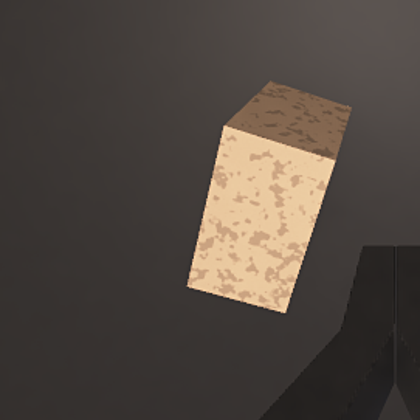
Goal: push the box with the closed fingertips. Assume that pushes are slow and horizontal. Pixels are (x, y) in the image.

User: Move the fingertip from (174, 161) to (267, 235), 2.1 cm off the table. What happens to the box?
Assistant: It slides, and turns counterclockwise by about 45° (seen from above).
